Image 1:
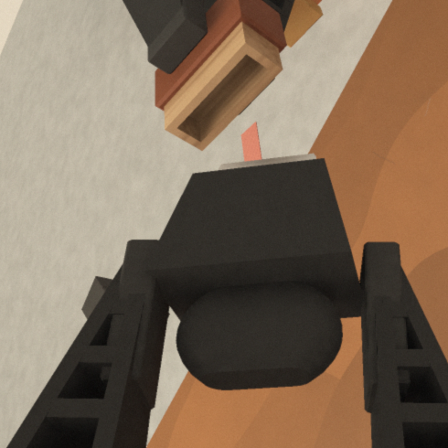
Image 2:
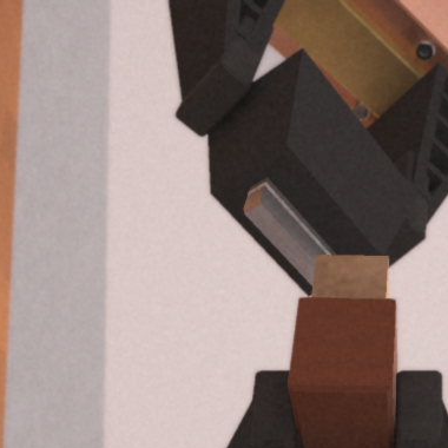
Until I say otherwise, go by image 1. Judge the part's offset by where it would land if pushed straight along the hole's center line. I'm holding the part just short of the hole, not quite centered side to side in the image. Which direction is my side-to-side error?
Rightward.

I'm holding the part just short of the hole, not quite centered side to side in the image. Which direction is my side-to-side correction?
Leftward.

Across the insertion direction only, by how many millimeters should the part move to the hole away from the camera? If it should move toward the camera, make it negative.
-8.6 mm

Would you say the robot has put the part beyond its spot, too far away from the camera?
Yes

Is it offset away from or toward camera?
Away

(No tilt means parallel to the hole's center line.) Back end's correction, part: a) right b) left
a

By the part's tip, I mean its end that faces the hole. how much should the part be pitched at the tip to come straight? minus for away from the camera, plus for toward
-8°

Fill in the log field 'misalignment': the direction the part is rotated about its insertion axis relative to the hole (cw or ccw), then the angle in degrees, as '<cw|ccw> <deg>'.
cw 35

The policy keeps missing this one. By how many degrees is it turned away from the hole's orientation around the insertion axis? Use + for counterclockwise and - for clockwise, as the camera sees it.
-35°

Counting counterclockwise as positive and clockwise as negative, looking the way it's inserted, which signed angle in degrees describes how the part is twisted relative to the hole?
-35°

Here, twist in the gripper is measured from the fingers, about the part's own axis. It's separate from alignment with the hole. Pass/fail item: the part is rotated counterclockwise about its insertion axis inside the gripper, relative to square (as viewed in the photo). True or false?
True
